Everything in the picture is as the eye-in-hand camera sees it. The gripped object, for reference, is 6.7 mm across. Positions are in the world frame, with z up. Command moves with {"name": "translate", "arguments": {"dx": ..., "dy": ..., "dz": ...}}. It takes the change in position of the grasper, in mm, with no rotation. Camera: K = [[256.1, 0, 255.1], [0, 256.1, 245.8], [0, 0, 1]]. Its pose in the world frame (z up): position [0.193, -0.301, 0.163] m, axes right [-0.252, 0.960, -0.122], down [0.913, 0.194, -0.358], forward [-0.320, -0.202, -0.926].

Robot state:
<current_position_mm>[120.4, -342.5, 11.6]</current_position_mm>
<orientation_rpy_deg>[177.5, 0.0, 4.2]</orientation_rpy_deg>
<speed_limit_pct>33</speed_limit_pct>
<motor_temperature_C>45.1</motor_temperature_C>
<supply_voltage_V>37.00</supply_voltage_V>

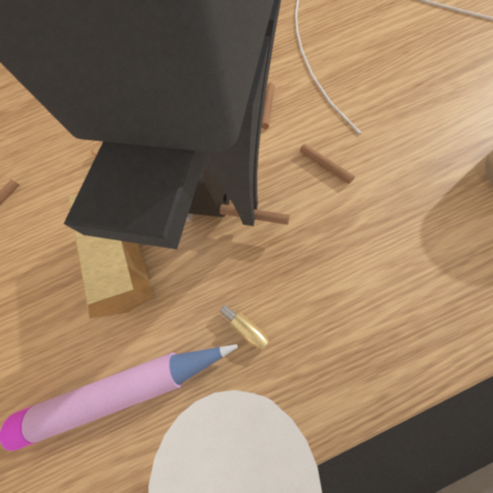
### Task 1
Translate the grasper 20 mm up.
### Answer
{"name": "translate", "arguments": {"dx": 0.0, "dy": 0.0, "dz": 20.0}}
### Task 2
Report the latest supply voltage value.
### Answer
37.00 V
